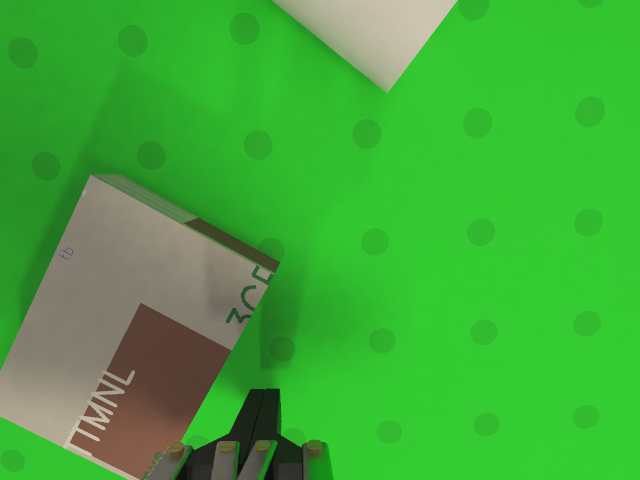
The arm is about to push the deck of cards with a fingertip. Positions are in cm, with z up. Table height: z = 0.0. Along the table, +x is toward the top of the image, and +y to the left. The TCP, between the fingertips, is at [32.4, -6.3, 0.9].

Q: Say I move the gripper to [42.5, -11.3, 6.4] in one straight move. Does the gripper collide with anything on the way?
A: No
